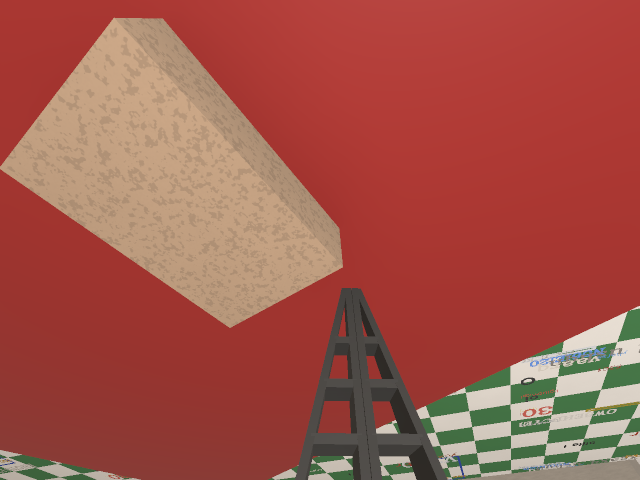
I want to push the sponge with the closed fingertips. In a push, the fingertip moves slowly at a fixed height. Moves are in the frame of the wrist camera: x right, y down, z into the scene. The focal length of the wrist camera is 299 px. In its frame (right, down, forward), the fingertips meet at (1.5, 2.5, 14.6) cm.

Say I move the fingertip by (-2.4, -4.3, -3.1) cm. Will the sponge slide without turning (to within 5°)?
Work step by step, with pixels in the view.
The push goes from (350, 291) to (297, 194).
In the view, it goes mostly up.
The center of mass is at (203, 204).
The push's line passes right of the center of mass.
Pushing up, right of the center of mass, turns it counterclockwise.
Answer: No

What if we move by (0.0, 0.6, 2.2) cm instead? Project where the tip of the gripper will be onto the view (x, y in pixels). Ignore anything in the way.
(346, 295)

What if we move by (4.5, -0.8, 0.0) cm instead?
(444, 276)

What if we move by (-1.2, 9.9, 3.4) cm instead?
(325, 446)

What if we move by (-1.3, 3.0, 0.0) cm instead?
(323, 353)
